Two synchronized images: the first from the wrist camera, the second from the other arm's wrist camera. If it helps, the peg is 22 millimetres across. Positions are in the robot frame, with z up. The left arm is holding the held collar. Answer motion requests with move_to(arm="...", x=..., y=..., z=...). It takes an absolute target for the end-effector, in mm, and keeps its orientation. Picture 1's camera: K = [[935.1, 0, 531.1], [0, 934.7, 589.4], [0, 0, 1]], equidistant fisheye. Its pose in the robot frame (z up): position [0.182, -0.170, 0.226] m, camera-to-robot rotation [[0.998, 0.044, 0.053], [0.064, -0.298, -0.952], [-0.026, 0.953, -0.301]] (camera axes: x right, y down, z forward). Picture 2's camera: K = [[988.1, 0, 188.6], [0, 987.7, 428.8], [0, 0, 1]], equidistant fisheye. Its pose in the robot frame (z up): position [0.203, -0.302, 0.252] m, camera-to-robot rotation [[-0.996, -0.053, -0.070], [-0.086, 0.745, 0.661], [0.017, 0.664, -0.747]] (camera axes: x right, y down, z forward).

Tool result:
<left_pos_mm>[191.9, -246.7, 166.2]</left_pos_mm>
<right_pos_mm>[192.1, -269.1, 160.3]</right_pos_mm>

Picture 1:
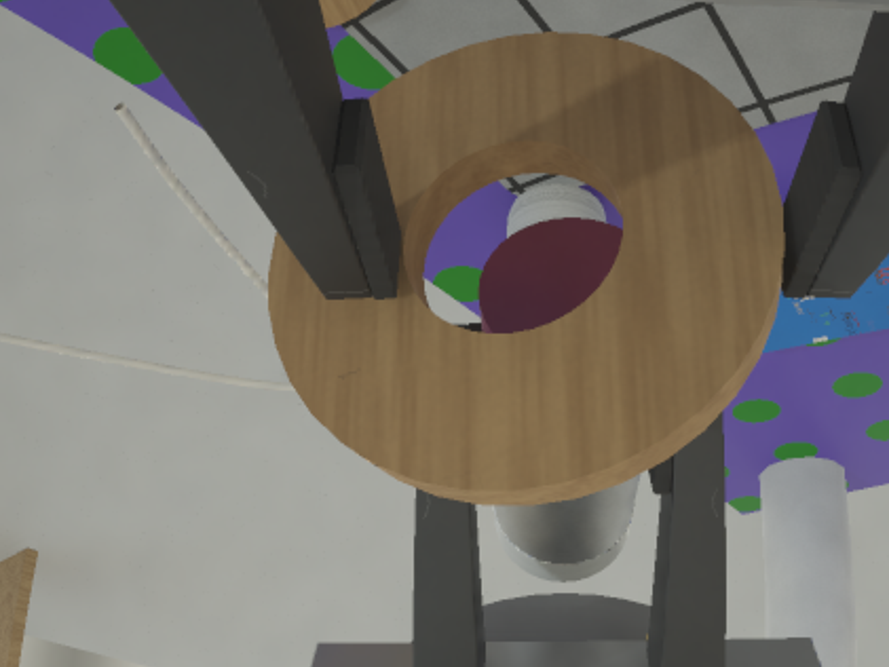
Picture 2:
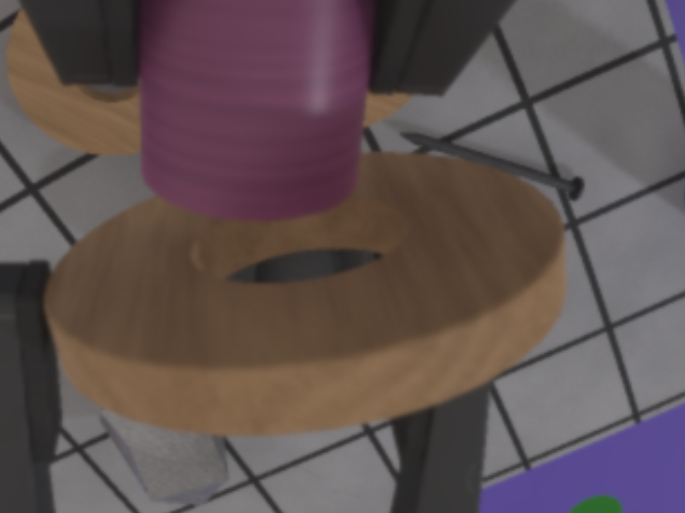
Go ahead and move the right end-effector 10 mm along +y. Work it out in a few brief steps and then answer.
Now at [192.1, -269.1, 160.3]
Move by [0.0, 10.0, 0.0]
x: 192.1 + 0.0 = 192.1
y: -269.1 + 10.0 = -259.1
z: 160.3 + 0.0 = 160.3
Answer: move_to(arm="right", x=192.1, y=-259.1, z=160.3)
